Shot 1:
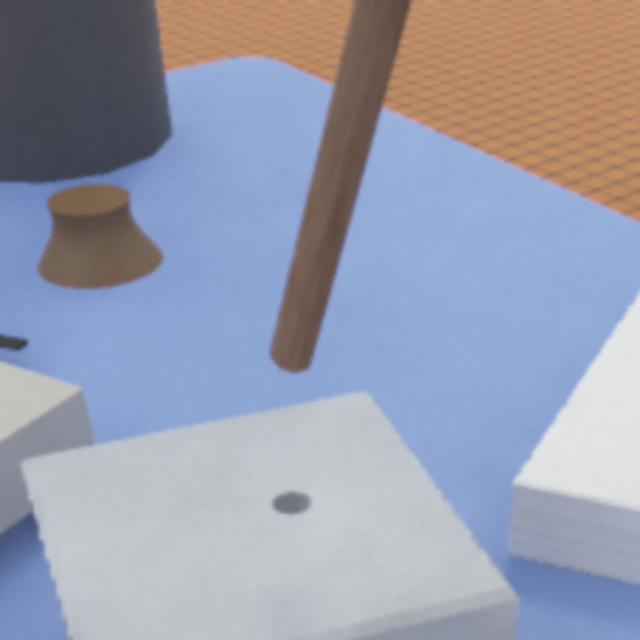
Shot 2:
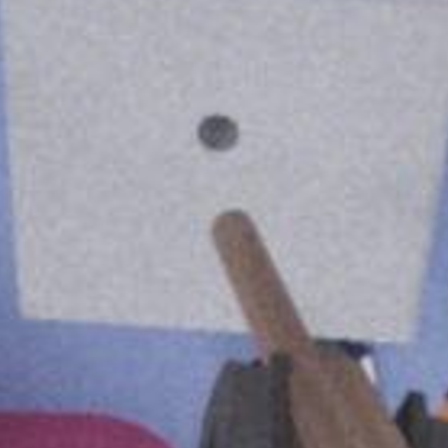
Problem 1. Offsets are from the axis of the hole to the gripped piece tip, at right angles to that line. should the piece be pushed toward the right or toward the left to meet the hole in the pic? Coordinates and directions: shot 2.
toward the left
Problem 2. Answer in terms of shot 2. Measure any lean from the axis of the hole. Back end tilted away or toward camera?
toward
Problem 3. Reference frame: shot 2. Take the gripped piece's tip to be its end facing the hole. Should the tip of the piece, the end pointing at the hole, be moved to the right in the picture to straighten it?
Yes
